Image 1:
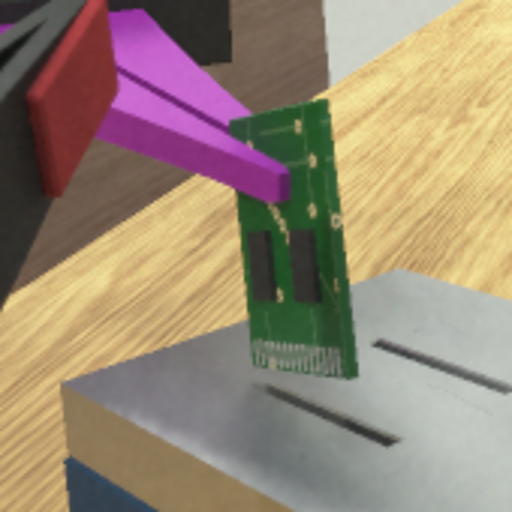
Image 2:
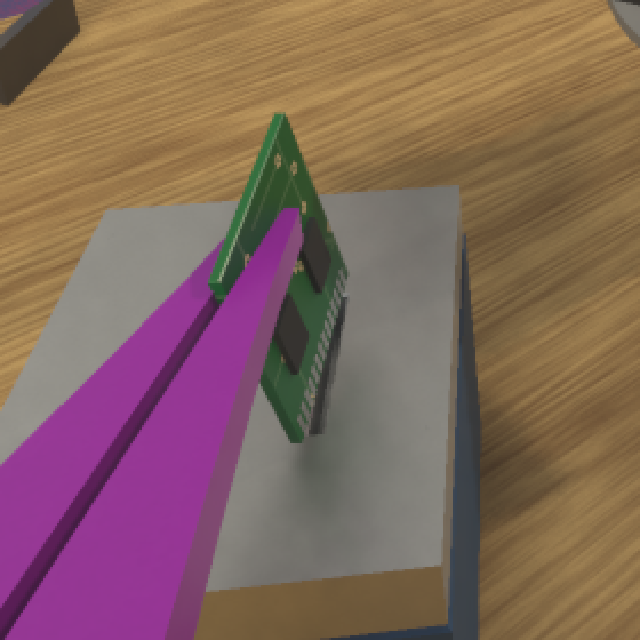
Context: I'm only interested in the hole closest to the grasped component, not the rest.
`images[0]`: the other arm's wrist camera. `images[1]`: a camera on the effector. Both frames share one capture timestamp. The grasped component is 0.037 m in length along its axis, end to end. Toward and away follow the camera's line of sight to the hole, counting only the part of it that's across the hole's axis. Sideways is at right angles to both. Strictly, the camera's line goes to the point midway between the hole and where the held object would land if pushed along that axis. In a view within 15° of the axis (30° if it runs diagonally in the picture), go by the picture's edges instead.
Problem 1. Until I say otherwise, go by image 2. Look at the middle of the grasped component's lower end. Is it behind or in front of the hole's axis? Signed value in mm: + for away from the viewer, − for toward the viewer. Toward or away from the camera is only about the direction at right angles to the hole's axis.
-4

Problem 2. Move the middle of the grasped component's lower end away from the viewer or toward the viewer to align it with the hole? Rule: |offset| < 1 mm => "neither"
Away

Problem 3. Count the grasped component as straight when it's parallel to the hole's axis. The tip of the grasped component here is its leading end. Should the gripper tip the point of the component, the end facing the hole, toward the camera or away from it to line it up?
Toward the camera

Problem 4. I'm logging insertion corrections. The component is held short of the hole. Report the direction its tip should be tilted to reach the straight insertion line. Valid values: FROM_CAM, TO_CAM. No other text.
TO_CAM

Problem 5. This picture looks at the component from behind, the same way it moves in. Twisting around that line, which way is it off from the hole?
Clockwise.

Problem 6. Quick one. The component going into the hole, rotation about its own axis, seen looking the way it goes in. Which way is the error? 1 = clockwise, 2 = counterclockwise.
1
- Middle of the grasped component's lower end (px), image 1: (302, 371)
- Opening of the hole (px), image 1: (322, 411)
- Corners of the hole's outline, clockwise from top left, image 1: (253, 385), (265, 381), (400, 439), (387, 445)
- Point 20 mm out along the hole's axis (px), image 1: (310, 271)
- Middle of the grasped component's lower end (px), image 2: (322, 353)
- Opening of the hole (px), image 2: (328, 358)
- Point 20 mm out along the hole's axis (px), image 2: (313, 257)
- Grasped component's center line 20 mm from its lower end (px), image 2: (285, 270)
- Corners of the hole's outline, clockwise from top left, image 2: (334, 295), (347, 294), (322, 432), (307, 433)
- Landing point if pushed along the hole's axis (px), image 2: (325, 376)
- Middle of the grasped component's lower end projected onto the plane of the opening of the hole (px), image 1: (305, 403)
